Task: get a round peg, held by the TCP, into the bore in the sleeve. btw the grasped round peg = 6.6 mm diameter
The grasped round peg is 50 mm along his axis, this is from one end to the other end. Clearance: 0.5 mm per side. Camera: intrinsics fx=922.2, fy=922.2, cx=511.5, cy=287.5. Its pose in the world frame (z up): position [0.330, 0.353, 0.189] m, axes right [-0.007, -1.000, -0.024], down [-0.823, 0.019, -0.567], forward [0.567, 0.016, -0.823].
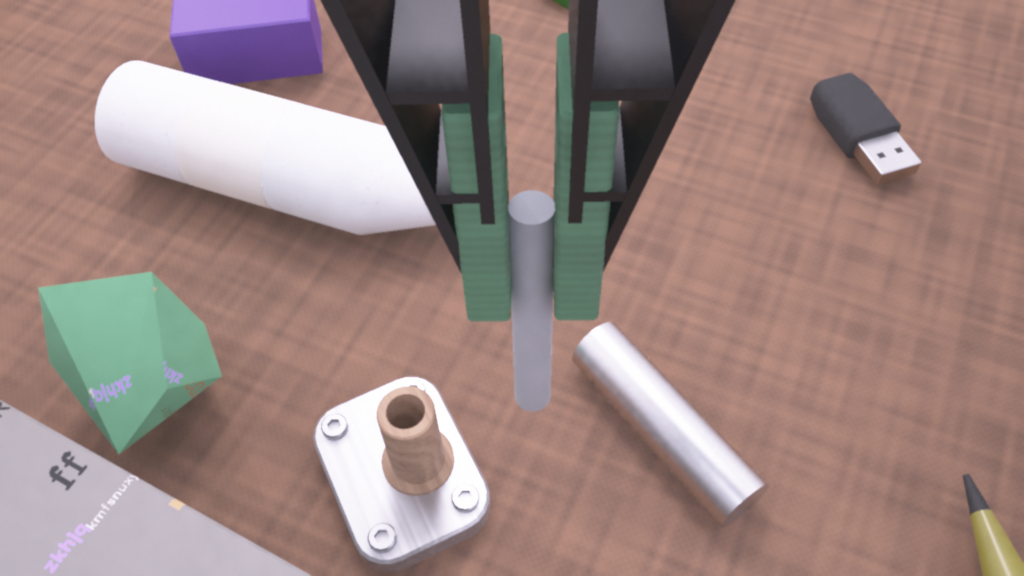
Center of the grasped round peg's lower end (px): (532,395)
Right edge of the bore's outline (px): (425,408)
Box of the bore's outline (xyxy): [385, 393, 425, 429]
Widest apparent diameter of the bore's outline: 40 px
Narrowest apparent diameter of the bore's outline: 35 px
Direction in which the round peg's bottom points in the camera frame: [0.02, 0.62, 0.78]
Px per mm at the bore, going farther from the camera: 4.6
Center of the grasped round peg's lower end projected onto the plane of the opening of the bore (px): (532,416)
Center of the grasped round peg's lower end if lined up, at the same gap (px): (400,391)
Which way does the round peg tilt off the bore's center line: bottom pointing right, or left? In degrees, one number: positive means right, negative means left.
-1
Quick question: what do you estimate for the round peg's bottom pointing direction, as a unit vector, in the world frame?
[-0.07, 0.00, -1.00]
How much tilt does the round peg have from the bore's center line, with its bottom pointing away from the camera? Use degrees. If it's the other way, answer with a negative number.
-4
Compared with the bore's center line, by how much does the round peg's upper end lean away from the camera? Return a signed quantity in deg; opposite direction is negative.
4
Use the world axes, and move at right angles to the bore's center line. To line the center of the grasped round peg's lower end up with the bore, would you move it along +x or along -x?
+x
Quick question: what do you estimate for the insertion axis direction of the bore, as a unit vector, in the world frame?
[0.00, 0.00, -1.00]
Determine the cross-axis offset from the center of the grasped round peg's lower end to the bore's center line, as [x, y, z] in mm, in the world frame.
[1.5, 24.4, 0.0]
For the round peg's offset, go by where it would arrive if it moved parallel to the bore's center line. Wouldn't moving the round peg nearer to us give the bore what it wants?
No
